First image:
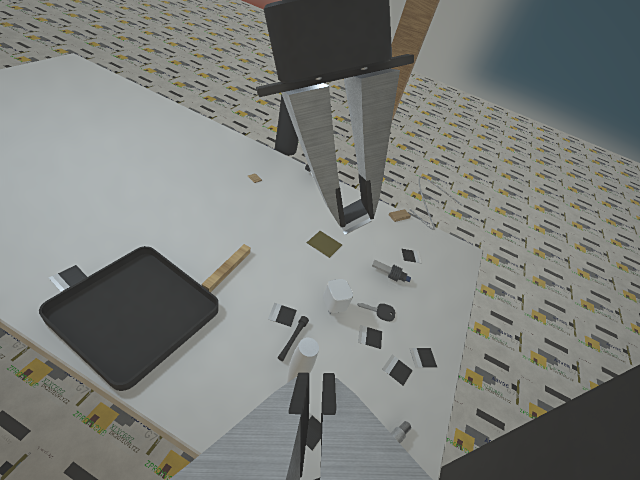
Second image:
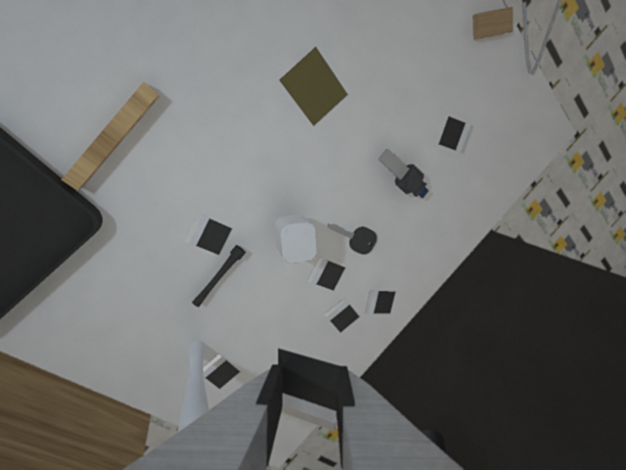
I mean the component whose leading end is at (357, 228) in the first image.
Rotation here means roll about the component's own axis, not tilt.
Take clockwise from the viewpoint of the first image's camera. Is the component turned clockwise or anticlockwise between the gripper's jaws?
Anticlockwise
